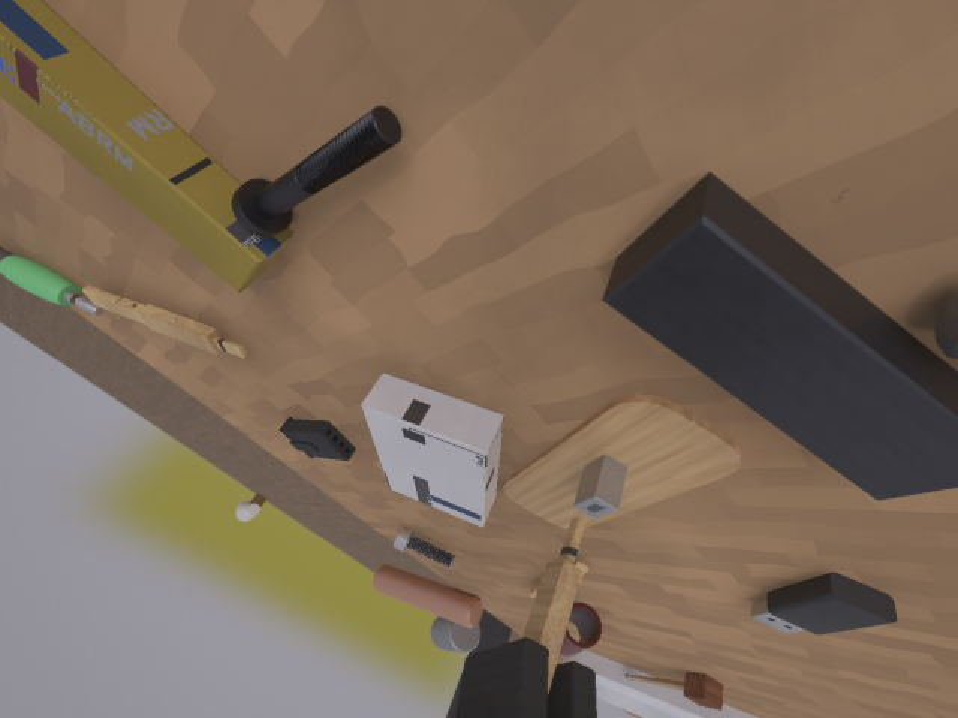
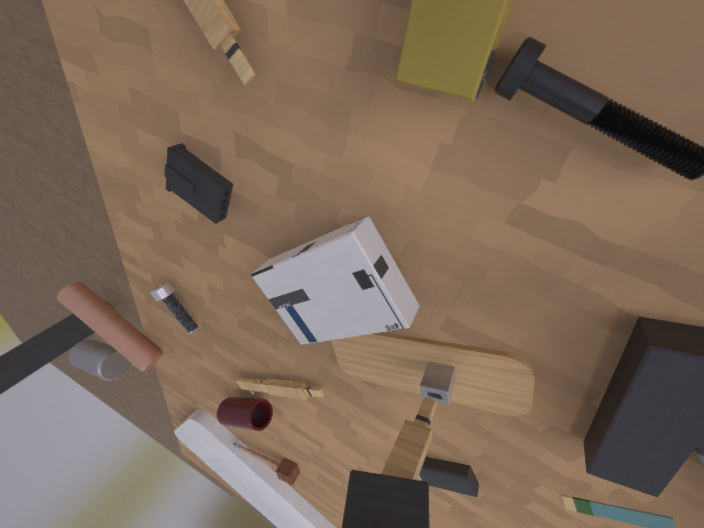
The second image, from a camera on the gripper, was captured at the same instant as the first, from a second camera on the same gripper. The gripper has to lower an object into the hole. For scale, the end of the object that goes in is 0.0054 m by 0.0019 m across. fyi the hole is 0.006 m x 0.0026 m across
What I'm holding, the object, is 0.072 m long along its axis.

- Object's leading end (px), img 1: [578, 519]
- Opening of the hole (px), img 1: [594, 508]
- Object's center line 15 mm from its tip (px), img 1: [560, 579]
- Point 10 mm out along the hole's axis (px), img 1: [585, 545]
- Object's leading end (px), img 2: [430, 399]
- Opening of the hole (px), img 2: [434, 395]
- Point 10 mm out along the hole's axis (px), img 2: [427, 418]
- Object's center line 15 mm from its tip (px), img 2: [415, 436]
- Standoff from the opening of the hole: 4.9 mm
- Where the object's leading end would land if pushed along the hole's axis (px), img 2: [433, 389]
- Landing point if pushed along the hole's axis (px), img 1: [583, 501]
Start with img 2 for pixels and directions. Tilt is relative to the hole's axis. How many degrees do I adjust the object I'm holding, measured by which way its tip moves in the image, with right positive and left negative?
-4°
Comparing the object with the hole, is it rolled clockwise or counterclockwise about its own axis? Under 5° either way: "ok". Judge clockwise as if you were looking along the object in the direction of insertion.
ok
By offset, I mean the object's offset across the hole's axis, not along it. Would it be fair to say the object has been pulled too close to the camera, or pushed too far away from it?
pulled
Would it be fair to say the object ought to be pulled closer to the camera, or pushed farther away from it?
pushed
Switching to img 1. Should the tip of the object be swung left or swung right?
It should be swung left.
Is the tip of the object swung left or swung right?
It's swung right.
